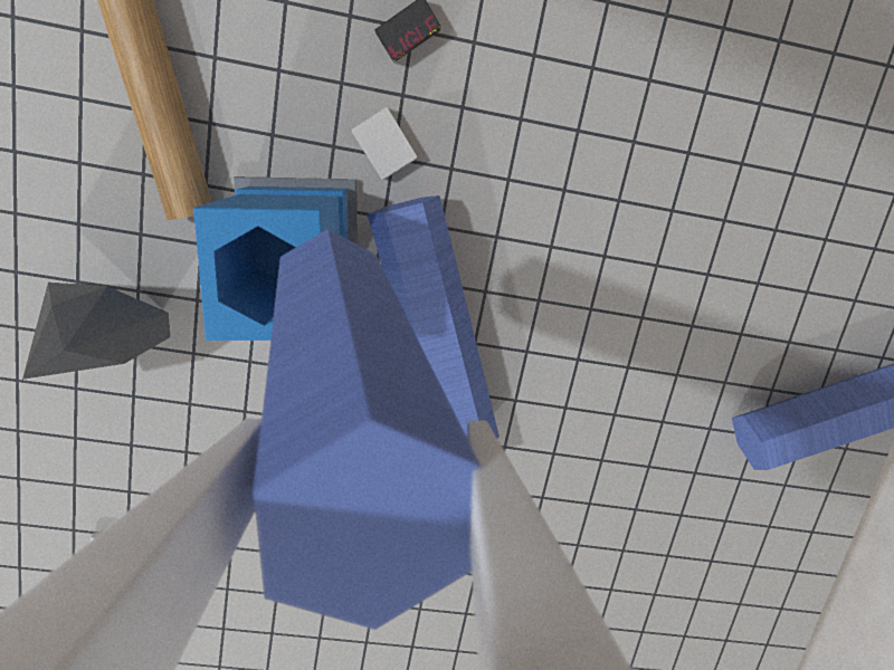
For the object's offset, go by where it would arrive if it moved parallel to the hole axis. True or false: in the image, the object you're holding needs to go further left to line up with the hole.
True

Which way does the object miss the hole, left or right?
right

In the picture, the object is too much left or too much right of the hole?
Too much right

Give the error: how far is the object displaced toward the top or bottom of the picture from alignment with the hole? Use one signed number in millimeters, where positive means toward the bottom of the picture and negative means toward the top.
-1 mm

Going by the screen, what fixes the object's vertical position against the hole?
Bring it lower

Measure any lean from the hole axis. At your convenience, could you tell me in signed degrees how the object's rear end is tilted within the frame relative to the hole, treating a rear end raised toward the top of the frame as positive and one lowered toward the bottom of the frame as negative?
-4°

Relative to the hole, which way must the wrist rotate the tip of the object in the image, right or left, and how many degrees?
Right, 9 degrees

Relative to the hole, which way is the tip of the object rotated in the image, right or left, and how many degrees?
Left, 9 degrees
